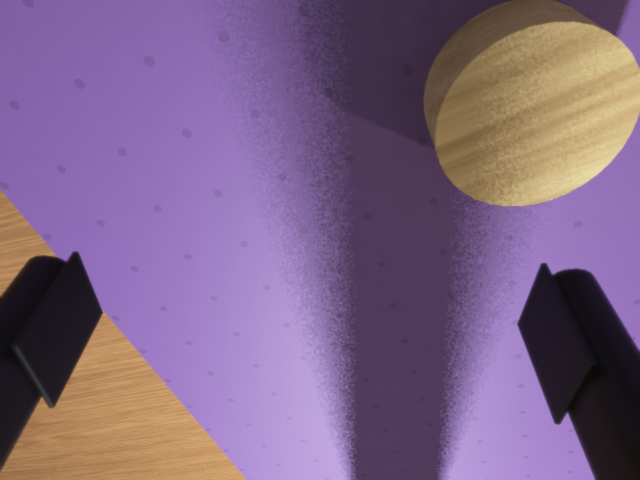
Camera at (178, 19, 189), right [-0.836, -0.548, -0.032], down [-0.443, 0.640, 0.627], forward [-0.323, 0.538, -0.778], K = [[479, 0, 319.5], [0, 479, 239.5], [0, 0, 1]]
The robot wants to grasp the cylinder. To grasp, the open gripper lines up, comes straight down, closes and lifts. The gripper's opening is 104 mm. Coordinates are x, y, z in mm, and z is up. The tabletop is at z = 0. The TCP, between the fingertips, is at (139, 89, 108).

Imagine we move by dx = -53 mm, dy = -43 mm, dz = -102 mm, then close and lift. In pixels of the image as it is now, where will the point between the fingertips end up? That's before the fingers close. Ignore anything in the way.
(493, 97)

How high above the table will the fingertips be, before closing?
6 mm

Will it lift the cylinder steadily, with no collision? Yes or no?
Yes
